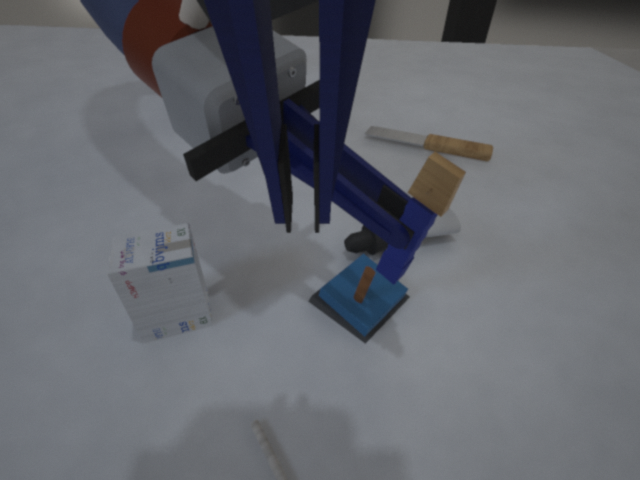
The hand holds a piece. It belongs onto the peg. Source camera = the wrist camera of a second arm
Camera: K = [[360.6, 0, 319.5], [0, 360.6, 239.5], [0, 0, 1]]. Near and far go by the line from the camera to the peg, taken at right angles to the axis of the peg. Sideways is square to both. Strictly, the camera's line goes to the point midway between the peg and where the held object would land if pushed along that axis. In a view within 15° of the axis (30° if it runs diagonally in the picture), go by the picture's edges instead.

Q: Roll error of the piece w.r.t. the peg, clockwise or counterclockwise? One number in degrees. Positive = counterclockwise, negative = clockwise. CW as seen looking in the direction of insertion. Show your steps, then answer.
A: Across its leading end, its midline runs from (380, 264) to (399, 279)
Matched to the peg, that would run from (380, 264) to (399, 279)
So it's rolled about 0°
So: 0

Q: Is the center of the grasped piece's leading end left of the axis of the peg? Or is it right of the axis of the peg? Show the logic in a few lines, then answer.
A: Leading end at (389, 271), peg at (370, 270)
Gap along the axis ≈ 1.3 mm
Pushed straight on, it lands at (389, 273)
Its miss has a component of 18.4 px right
Scale that way ≈ 1.9 px/mm
Offset = 18.4 / 1.9 = 9.7 mm
So: Right

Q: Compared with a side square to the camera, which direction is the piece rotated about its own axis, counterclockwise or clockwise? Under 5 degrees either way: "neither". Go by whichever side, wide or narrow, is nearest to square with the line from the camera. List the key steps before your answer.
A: Across its leading end, its midline runs from (380, 264) to (399, 279)
Square to the camera, that would run from (379, 266) to (400, 277)
So it's rolled about 14° clockwise
So: Clockwise

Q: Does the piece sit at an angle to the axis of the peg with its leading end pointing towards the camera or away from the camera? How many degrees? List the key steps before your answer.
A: If it were straight, the piece would be seen about 42° from end-on
It's seen about 31° from end-on
Its rear end leans 42 - 31 = 11° towards the camera, so its leading end points away from the camera
So: 11 degrees away

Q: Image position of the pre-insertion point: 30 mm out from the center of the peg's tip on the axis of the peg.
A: (386, 232)

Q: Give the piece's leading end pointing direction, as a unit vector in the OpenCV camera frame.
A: [-0.08, 0.53, 0.84]

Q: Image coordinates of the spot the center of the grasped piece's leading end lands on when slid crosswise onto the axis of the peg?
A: (371, 268)

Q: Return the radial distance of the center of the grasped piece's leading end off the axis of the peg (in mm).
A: 10.4
